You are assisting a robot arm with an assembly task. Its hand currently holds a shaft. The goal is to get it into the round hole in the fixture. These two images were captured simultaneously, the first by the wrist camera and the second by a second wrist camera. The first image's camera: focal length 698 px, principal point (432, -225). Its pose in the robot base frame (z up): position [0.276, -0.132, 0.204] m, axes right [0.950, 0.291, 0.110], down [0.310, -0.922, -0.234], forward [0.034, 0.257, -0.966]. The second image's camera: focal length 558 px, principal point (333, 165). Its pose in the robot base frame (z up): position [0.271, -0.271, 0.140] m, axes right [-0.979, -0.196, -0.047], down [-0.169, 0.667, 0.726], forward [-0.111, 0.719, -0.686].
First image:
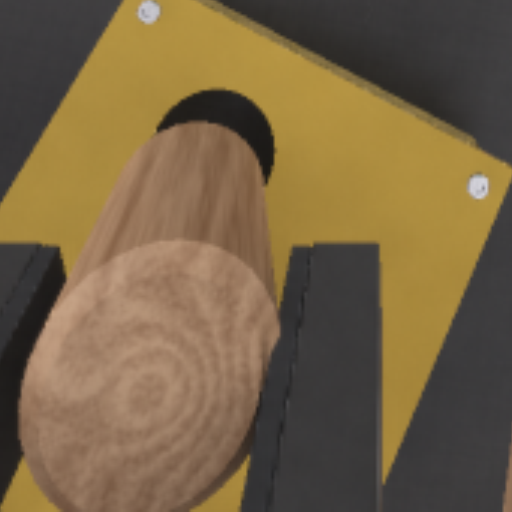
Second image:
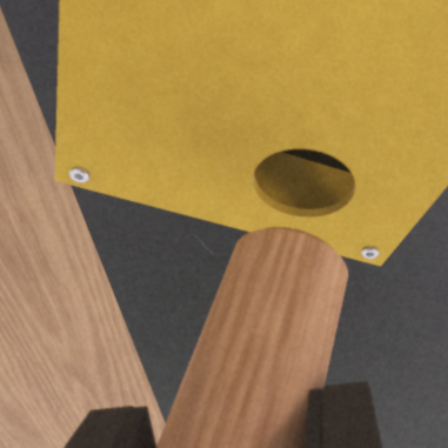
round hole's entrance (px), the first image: (211, 155)
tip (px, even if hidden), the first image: (189, 197)
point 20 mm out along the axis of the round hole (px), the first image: (187, 192)
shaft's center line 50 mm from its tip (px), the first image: (155, 387)
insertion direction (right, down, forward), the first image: [-0.11, 0.23, 0.97]
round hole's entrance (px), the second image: (304, 185)
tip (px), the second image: (293, 256)
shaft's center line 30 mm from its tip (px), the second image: (247, 407)
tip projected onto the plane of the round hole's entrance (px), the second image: (302, 182)
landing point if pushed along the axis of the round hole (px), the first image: (213, 160)
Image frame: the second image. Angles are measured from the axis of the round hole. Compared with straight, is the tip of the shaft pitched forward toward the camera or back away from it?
The tip is pitched forward toward the camera.
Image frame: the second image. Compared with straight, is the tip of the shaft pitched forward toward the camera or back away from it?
The tip is pitched forward toward the camera.
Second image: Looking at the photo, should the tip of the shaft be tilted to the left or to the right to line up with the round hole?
To the left.
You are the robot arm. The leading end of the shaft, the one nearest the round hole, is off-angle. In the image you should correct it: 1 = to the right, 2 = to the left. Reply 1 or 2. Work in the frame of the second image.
2
